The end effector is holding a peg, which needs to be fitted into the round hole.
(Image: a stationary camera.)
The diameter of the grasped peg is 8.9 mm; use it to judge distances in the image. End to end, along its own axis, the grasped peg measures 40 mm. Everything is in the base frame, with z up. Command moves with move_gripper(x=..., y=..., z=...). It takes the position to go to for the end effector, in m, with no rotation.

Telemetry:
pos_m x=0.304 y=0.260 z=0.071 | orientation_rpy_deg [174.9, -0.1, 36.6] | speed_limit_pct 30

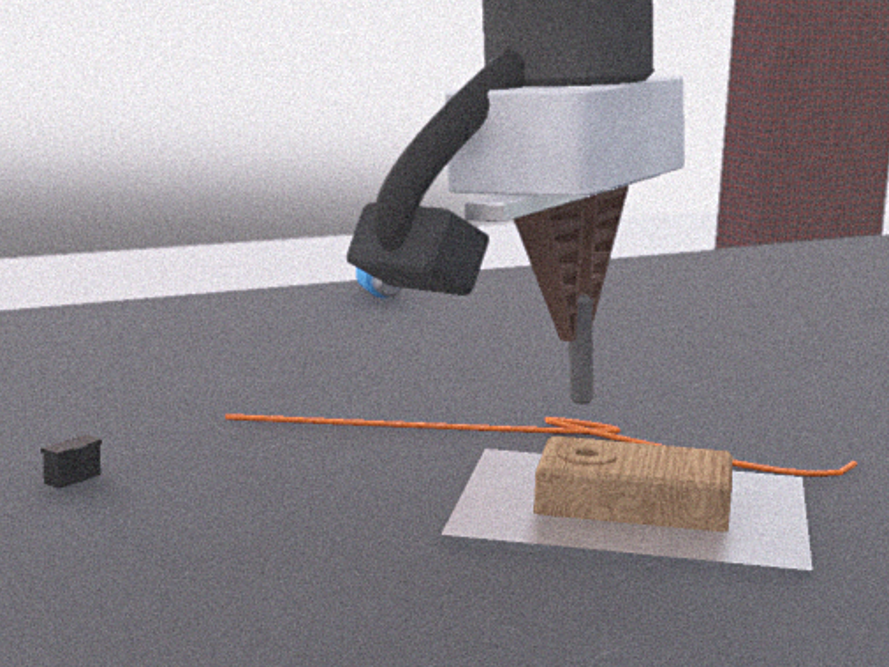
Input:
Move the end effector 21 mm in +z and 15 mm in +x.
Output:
move_gripper(x=0.319, y=0.260, z=0.092)
